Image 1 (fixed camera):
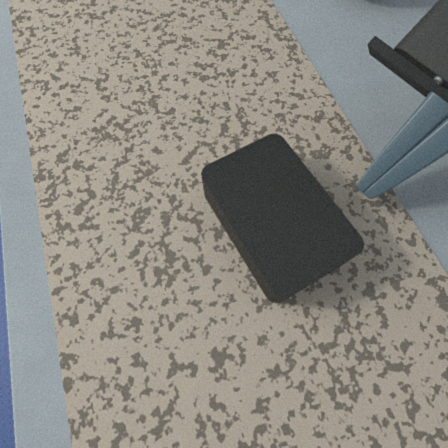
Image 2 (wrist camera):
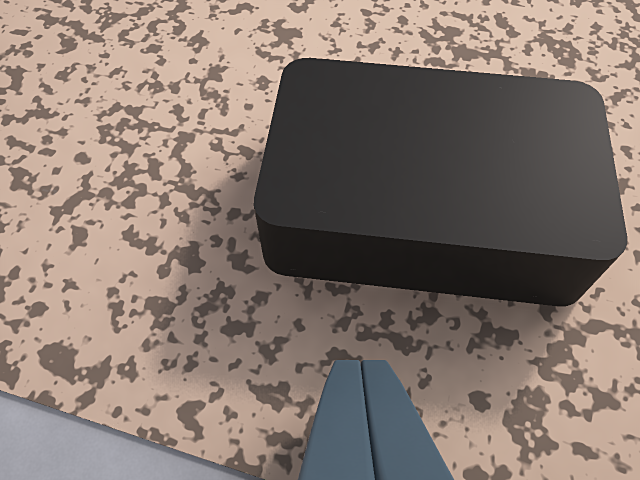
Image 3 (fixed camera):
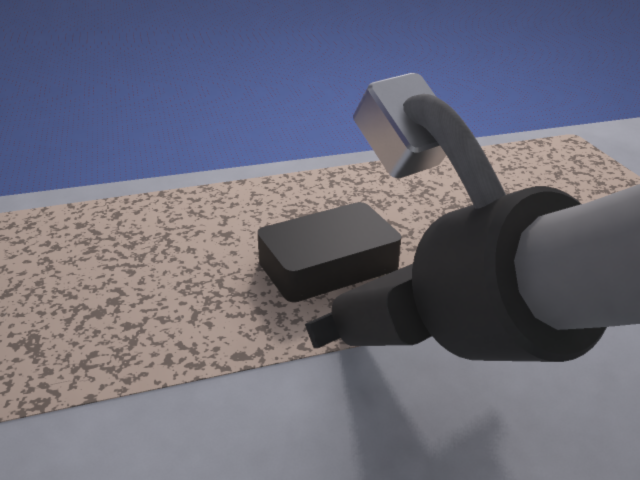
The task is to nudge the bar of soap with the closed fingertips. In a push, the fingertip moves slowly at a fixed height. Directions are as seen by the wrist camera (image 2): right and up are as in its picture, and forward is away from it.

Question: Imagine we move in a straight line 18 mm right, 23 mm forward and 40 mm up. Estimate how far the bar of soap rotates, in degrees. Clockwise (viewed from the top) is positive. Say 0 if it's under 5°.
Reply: 0

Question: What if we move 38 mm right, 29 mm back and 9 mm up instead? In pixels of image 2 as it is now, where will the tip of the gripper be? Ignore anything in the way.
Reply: (580, 355)

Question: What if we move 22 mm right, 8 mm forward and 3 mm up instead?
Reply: (447, 348)

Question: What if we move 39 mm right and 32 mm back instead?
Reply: (594, 408)
